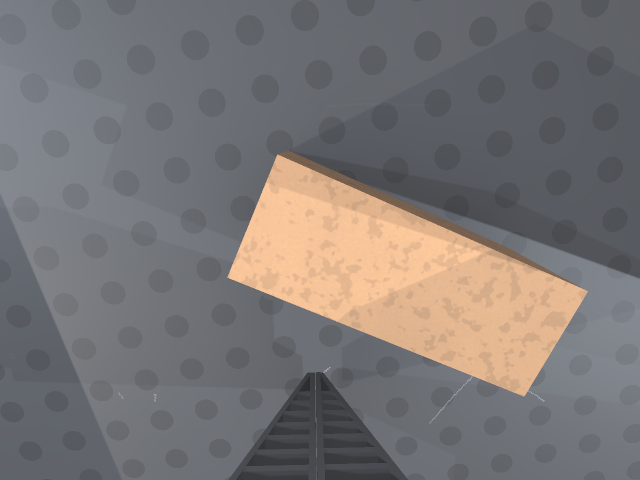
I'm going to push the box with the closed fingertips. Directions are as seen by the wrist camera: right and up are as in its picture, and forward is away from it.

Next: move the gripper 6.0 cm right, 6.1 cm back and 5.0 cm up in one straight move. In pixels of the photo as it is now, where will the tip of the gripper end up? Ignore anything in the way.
[599, 254]

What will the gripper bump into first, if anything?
The box

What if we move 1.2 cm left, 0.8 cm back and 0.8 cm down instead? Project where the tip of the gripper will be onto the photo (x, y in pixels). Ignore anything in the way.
[279, 420]
